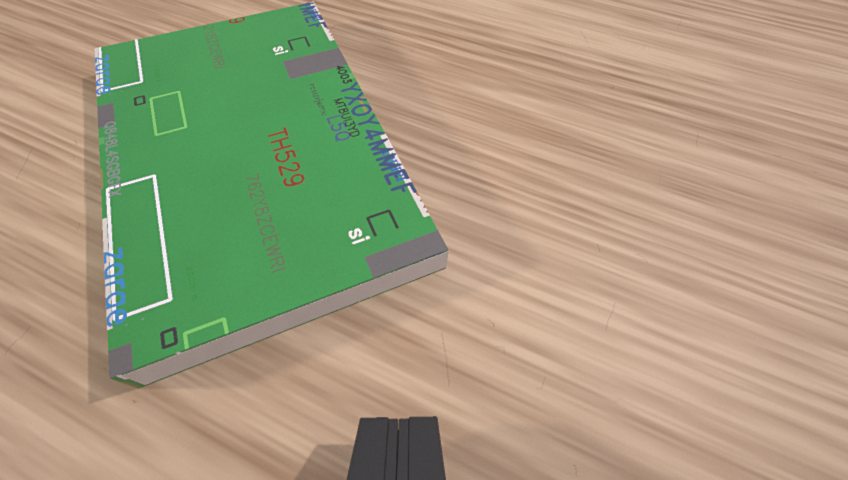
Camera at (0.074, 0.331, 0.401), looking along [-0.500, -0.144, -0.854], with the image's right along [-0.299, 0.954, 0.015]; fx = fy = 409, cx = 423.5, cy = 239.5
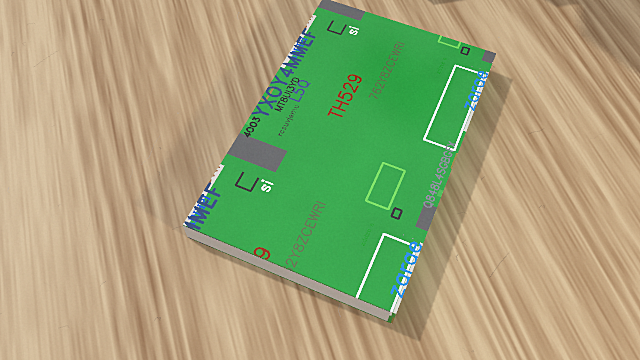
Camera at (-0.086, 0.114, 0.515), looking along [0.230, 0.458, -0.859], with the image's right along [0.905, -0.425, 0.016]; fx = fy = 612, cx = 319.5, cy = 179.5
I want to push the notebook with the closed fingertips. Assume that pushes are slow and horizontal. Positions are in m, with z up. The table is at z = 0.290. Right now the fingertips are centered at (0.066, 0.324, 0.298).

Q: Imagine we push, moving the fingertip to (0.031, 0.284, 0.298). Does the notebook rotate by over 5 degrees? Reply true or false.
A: false

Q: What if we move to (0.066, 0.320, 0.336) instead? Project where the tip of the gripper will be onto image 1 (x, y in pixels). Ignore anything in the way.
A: (362, 403)
